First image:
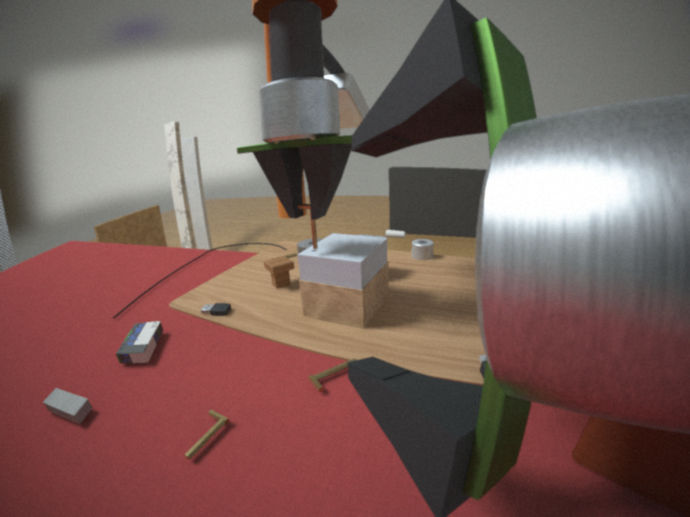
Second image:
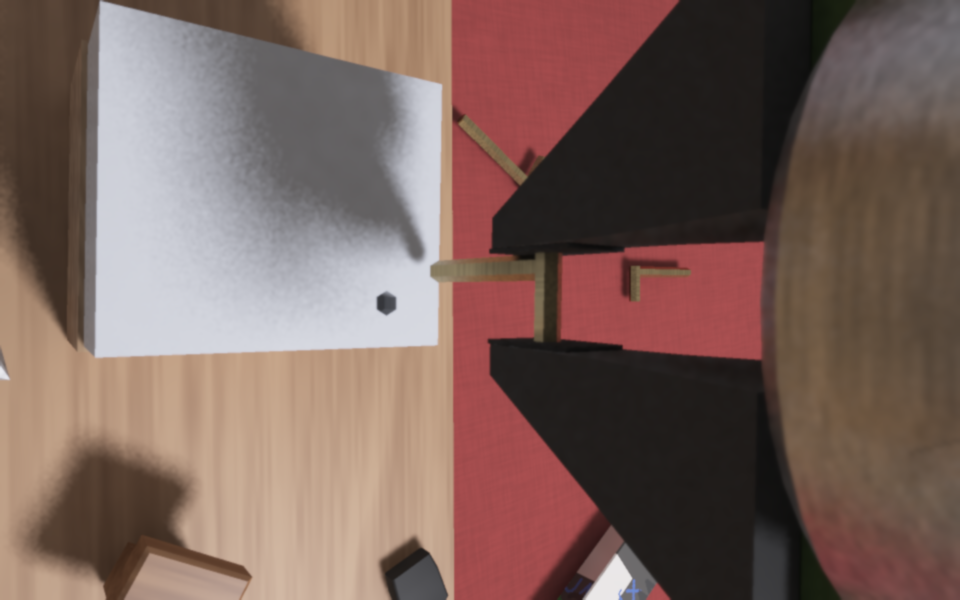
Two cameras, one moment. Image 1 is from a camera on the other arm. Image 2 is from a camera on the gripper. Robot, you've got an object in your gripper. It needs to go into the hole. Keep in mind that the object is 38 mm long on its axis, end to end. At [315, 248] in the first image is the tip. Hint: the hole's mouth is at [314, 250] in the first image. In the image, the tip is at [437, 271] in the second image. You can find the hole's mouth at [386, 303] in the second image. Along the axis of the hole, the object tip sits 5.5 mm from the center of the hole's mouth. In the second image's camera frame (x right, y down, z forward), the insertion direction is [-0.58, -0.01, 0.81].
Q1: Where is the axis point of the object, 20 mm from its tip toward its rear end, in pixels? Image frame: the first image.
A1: [313, 225]
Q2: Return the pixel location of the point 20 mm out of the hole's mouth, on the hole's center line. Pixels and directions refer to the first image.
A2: [312, 228]
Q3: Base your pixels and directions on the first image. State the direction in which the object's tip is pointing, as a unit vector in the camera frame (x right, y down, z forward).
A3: [0.05, 0.94, 0.35]
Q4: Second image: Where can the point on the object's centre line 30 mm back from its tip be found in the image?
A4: [526, 267]
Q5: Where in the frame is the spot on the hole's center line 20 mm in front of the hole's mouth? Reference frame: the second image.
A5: [435, 305]
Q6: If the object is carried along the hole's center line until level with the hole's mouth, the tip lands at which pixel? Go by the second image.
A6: [424, 272]
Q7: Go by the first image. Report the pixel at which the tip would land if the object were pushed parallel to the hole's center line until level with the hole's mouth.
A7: [316, 254]
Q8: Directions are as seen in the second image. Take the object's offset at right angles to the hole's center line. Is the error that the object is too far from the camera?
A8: Yes
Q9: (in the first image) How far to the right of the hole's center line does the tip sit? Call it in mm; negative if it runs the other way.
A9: 1.1
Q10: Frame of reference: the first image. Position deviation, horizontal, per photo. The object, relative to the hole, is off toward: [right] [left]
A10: Right
